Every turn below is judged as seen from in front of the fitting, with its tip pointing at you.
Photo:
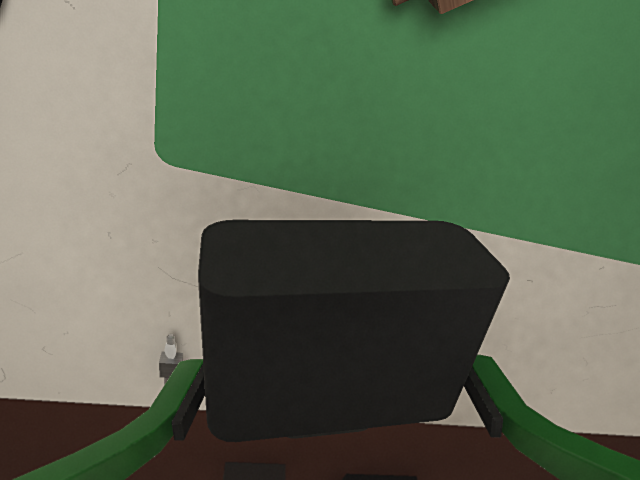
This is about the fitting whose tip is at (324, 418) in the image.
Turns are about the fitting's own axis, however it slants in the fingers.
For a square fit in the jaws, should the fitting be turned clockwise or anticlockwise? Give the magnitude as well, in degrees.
11° anticlockwise

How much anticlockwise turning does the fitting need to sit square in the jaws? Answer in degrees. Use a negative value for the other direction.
11
